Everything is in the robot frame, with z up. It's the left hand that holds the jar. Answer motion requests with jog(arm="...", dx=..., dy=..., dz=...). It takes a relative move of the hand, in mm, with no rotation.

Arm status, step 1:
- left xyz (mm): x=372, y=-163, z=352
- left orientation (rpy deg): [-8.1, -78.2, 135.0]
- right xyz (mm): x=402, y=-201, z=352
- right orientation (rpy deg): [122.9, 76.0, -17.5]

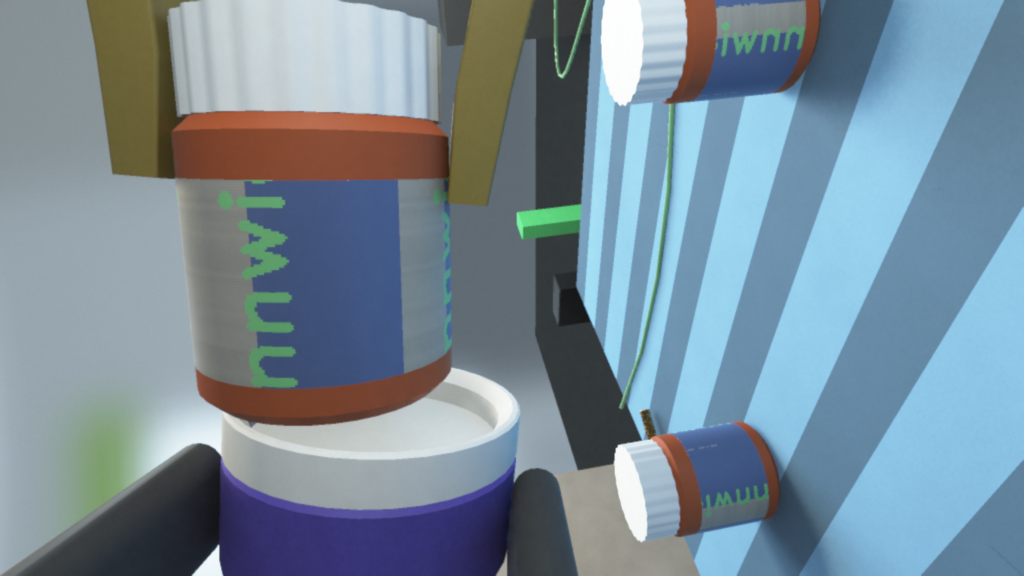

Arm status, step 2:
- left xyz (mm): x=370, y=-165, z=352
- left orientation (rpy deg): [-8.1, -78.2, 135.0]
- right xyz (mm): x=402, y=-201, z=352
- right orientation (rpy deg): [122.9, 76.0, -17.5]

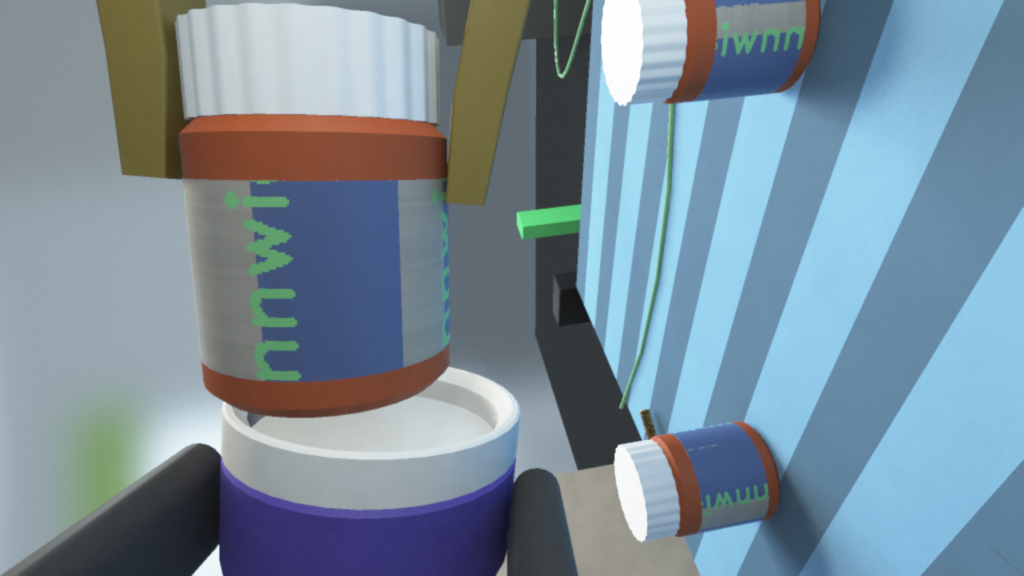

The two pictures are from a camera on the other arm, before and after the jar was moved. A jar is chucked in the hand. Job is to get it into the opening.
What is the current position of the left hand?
x=370, y=-165, z=352
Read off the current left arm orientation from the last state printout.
[-8.1, -78.2, 135.0]
